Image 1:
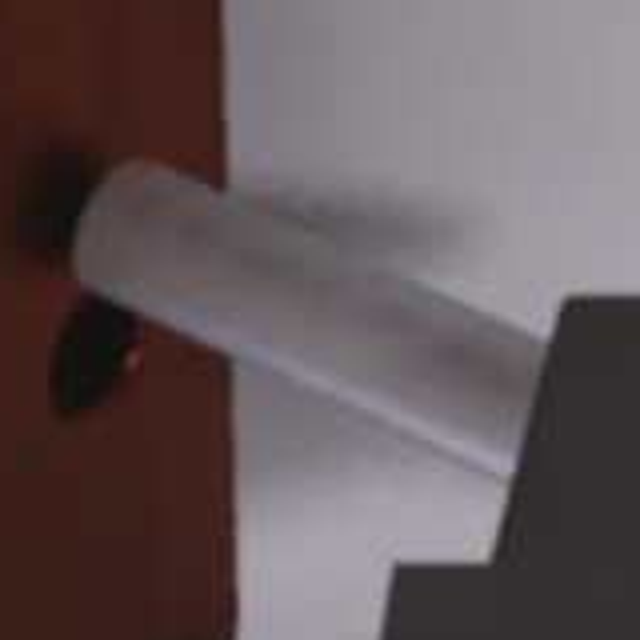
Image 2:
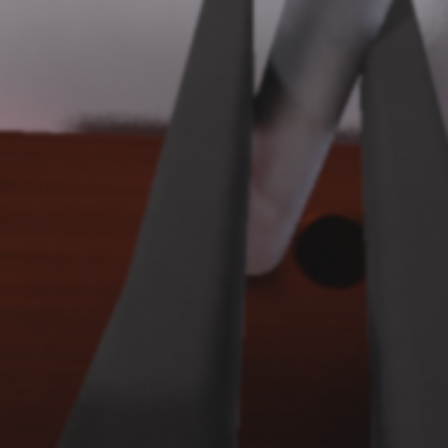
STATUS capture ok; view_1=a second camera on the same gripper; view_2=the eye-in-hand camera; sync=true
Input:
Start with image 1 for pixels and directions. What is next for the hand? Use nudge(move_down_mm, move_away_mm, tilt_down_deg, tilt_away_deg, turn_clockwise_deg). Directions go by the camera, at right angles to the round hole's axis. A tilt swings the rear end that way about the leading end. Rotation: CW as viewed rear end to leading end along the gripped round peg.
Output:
nudge(7.7, 6.7, -4, -3, 0)
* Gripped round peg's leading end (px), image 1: (120,225)
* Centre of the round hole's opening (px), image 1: (102,351)
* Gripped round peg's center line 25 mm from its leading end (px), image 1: (469,386)
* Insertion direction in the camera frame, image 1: [-0.89, -0.32, 0.33]
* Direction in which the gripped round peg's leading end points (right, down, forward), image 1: [-0.88, -0.39, 0.28]
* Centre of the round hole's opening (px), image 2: (335,247)
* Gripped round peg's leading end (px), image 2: (249,239)
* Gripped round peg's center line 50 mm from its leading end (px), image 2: (328,22)
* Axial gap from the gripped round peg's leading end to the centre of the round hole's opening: 2.2 mm
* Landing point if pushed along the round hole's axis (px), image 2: (248,247)
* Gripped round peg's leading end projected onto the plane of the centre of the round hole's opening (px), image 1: (90,214)
